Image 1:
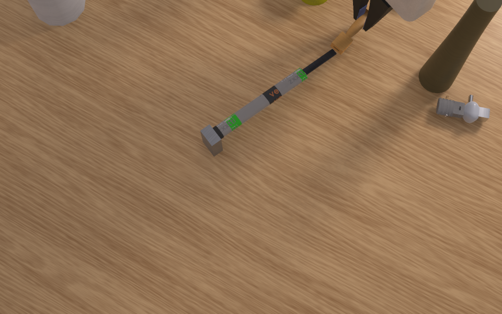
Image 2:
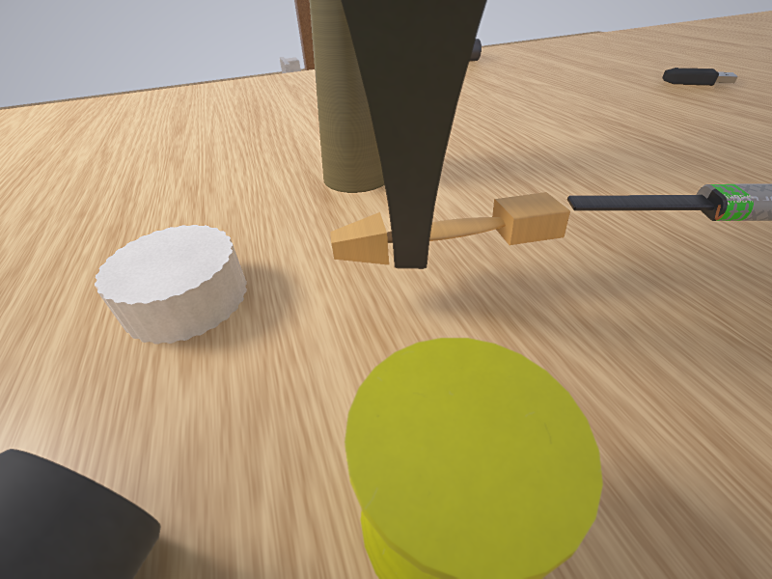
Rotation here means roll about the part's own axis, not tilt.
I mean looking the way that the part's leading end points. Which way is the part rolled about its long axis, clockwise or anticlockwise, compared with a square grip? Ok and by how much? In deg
Anticlockwise, 5 degrees
